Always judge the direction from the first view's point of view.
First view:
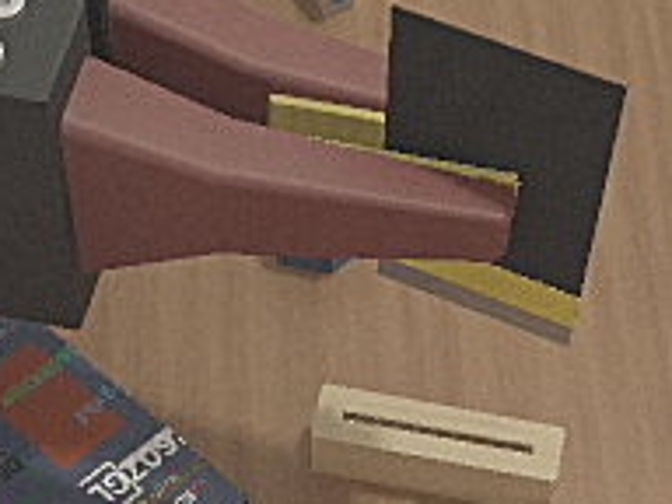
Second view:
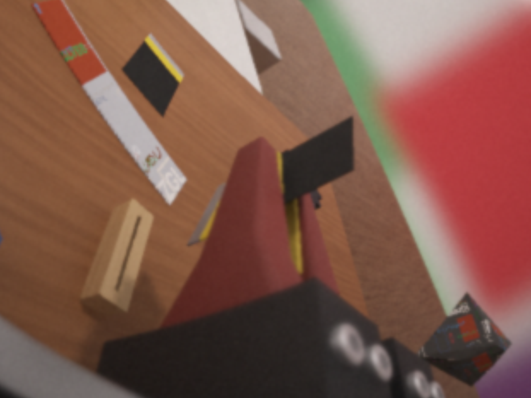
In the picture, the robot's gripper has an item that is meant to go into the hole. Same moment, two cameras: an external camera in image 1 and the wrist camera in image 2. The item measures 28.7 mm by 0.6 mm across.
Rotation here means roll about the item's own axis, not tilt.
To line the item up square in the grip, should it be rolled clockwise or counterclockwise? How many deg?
Counterclockwise, 14.6°
